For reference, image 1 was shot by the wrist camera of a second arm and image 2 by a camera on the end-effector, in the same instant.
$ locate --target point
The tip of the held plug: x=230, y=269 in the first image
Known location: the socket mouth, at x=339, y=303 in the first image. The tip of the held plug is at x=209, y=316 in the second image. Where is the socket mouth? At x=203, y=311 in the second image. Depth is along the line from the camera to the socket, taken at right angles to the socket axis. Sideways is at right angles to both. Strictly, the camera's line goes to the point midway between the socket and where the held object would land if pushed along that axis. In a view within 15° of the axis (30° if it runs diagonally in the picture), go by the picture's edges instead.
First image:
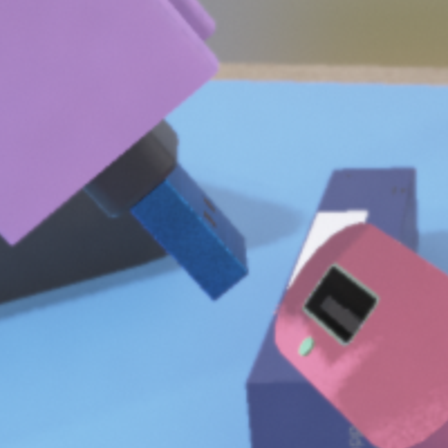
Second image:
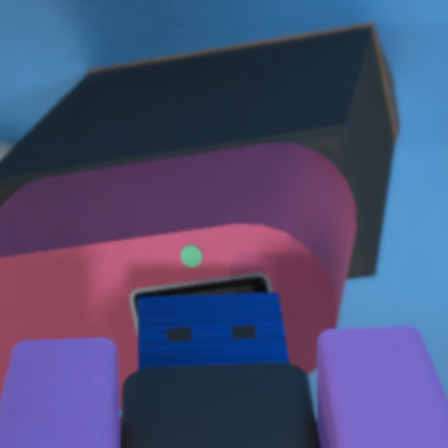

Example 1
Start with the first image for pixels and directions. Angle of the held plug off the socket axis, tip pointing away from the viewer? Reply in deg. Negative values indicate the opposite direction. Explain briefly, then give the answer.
If it were straight, the held plug would be seen about 67° from end-on
It's seen about 76° from end-on
Its tail end leans 76 - 67 = 9° away from the viewer, so its tip points toward the viewer
So: -9
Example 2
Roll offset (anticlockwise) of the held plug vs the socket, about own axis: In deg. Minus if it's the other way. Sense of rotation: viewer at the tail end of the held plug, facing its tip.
-11
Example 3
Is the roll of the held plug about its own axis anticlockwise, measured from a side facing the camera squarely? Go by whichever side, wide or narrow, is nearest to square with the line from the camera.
No
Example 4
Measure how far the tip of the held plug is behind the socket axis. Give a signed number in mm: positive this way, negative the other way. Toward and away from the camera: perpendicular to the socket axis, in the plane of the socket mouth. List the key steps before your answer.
The first image: tip at x=230, y=269, socket at x=339, y=303
The second image: tip at x=209, y=316, socket at x=203, y=311
Let g be the gap along the axis, d the offset away from the first image's camera, and s the offset downward in the first image
s ≈ 3.3 mm
In the first image it looks 10.7 mm out along the axis: 0.89 g + 0.45 d - 0.01 s = 10.7
In the second image it looks 0.6 mm across the axis (right is positive): 0.8 d - 0.6 s = 0.6
Solving: g = 10.4 mm, d = 3.2 mm
So: 3.2
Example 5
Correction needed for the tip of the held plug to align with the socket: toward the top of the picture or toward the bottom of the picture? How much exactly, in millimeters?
3.3 mm up
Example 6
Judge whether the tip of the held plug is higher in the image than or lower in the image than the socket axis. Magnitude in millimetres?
3.3 mm lower
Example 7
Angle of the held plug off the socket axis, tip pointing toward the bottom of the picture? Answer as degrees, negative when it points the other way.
14
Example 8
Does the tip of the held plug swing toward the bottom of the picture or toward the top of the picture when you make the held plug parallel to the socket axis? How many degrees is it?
14° up
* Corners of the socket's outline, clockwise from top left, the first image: x=333, y=265, x=379, y=300, x=347, y=345, x=303, y=306
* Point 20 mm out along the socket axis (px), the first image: x=180, y=194
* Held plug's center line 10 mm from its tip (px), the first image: x=161, y=193
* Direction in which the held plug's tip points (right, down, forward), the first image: [0.61, 0.70, 0.38]
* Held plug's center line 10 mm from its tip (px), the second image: x=214, y=390
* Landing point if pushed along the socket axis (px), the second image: x=227, y=271
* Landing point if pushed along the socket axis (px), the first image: x=309, y=322
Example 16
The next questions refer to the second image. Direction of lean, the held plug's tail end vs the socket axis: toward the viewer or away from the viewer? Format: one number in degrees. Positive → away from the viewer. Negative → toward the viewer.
6
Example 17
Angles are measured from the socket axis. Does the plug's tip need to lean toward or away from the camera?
It needs to lean away from the camera.
